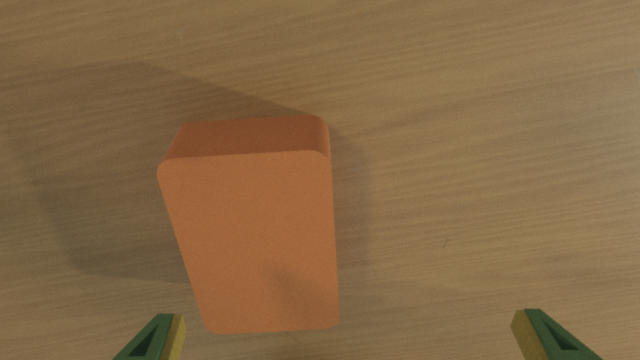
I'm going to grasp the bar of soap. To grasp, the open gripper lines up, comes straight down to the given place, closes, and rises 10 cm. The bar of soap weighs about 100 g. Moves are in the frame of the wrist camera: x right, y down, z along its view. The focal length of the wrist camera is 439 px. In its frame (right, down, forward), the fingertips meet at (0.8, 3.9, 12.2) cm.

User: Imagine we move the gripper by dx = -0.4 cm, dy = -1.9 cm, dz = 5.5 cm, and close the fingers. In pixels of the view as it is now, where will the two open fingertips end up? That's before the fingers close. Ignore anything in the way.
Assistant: (218, 229) and (443, 227)

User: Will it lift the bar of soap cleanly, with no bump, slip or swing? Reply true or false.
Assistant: false
